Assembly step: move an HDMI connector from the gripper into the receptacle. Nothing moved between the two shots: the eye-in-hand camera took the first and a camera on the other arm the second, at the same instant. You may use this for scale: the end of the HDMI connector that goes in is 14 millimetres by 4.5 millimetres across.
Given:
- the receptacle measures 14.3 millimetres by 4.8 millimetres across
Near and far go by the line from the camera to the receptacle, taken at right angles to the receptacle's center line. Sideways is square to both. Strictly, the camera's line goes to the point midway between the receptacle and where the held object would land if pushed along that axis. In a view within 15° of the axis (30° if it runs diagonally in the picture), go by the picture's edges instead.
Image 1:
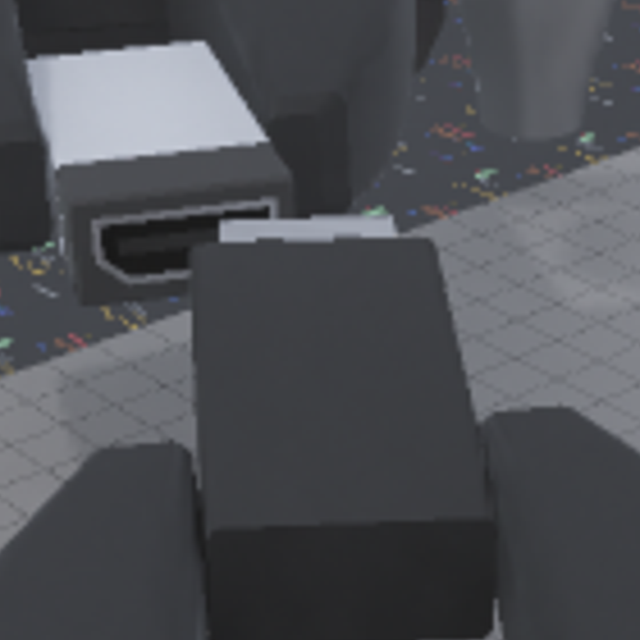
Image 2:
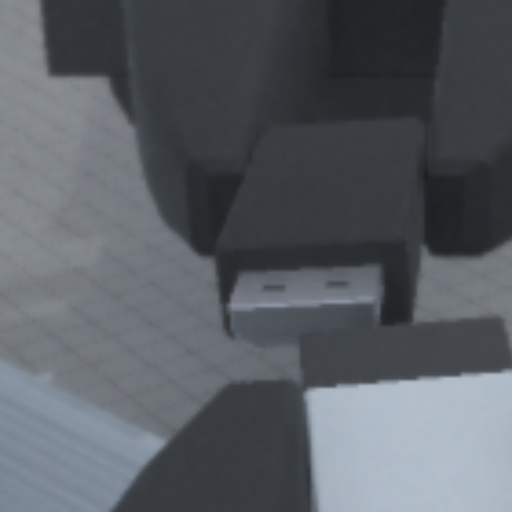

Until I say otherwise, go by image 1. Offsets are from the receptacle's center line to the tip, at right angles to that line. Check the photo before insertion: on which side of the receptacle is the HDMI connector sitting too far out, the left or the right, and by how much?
The right, 8.6 mm
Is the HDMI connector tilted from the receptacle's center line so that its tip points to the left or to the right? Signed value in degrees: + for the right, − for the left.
10
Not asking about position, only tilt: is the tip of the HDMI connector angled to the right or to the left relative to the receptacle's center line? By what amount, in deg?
10° right
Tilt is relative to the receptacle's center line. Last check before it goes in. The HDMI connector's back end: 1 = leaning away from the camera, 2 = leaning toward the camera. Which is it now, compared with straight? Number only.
1
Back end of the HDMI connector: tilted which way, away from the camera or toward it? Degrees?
Away from the camera, 3°
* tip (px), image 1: (305, 242)
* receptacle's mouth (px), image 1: (187, 243)
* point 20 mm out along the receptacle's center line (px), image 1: (228, 328)
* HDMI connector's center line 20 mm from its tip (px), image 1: (322, 364)
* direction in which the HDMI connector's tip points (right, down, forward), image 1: [-0.10, -0.57, 0.81]
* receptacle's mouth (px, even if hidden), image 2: (403, 366)
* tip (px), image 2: (303, 325)
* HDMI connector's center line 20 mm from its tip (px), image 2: (323, 249)
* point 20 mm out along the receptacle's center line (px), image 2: (384, 264)
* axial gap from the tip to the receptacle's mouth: 6.9 mm
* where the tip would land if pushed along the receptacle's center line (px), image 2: (307, 362)
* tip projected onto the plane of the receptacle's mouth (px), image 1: (289, 215)
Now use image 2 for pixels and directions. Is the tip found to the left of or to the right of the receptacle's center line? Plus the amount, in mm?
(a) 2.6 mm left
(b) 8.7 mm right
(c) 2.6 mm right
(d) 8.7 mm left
d
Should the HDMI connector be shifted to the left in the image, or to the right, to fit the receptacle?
It should be shifted to the right.
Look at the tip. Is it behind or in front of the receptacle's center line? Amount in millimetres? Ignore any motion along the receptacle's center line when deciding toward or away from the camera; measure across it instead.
1.8 mm in front
